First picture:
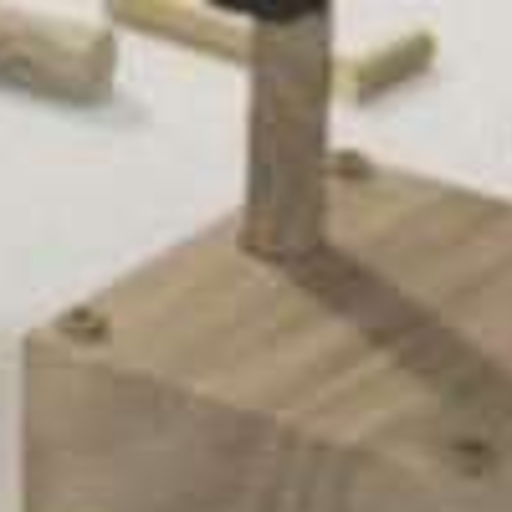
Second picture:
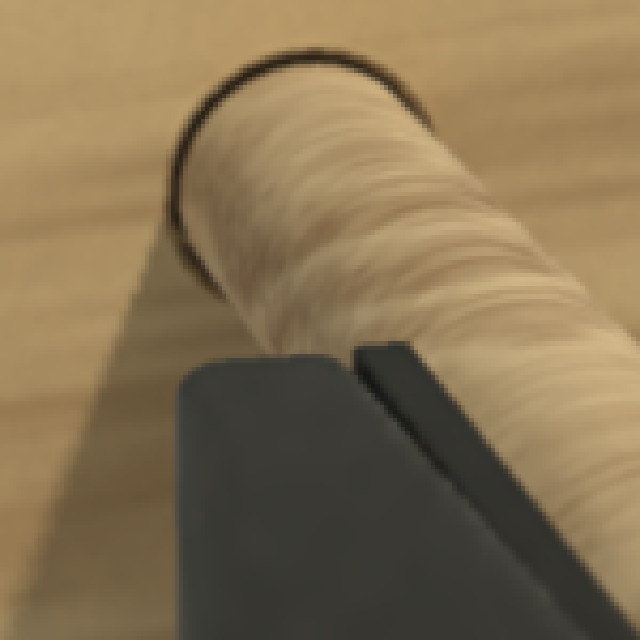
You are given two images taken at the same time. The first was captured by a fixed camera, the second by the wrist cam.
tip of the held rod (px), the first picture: (284, 239)
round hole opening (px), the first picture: (283, 240)
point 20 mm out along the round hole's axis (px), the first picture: (289, 97)
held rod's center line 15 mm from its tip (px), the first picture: (288, 132)
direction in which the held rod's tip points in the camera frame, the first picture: [0.01, 0.79, 0.61]
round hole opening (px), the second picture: (301, 185)
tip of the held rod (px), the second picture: (303, 185)
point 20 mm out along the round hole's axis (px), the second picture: (427, 336)
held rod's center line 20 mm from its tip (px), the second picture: (429, 338)
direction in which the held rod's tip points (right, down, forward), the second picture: [-0.06, -0.40, 0.92]
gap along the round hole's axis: 0.2 mm
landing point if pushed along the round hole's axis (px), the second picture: (302, 184)
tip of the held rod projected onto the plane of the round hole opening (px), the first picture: (283, 240)
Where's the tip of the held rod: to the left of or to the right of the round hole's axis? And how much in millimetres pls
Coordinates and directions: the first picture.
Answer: 0.0 mm
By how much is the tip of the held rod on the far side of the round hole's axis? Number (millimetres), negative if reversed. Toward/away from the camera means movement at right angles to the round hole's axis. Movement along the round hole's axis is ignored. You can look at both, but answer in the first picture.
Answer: 0.0
